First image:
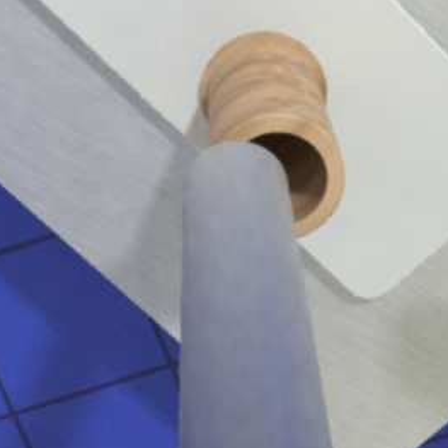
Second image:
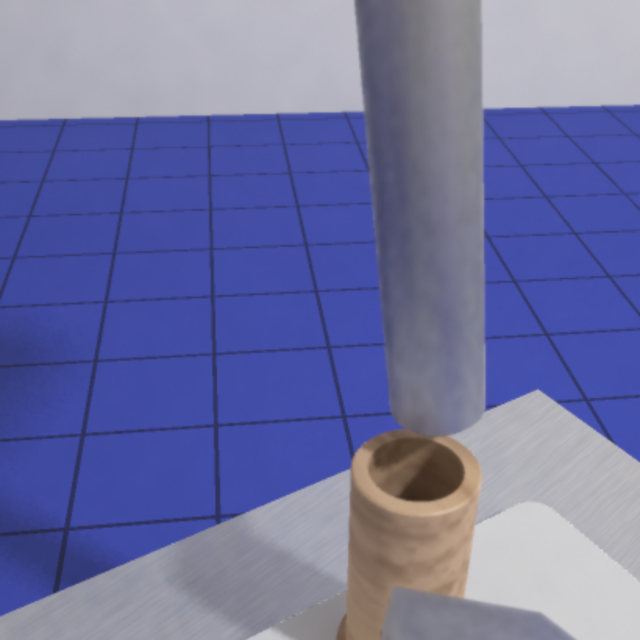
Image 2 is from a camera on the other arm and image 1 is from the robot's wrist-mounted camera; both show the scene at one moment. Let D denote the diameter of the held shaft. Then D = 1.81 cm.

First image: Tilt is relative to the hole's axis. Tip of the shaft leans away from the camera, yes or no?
No
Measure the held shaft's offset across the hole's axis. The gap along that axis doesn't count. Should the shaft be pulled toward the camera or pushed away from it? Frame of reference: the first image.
pushed
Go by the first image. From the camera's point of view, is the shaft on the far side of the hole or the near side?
The near side
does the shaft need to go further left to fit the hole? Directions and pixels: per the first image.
no
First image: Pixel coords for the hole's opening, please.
(276, 179)
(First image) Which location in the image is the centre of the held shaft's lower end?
(234, 184)
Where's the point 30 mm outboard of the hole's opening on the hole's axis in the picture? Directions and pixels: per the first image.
(288, 253)
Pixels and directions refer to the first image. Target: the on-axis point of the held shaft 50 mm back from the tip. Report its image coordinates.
(249, 373)
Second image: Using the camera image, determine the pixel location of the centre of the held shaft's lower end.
(437, 410)
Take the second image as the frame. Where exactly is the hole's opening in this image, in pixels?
(416, 468)
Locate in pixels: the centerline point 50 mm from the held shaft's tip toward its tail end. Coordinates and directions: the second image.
(425, 159)
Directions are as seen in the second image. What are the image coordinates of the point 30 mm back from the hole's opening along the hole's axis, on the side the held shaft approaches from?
(428, 334)
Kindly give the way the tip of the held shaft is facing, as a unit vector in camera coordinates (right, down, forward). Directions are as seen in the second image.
[0.10, 0.82, 0.57]
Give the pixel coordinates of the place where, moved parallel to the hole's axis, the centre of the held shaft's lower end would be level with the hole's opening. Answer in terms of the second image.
(434, 444)
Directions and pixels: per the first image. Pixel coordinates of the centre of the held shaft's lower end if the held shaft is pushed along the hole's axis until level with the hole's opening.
(233, 166)
